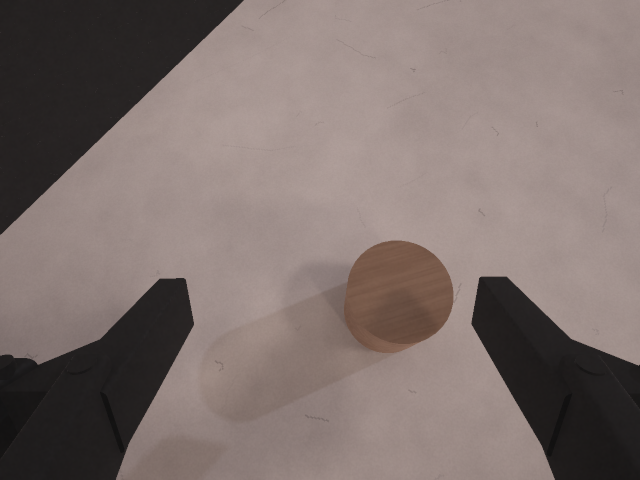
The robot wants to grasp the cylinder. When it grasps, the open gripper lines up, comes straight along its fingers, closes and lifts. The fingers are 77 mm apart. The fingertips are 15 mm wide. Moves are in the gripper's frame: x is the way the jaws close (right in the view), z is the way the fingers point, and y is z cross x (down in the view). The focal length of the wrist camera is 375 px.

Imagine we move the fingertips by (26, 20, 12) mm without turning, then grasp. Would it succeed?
No.

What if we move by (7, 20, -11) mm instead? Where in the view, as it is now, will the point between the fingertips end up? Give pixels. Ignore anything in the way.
(359, 389)

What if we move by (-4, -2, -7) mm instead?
(315, 311)

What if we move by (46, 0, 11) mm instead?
(486, 280)

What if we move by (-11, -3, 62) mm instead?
(304, 212)
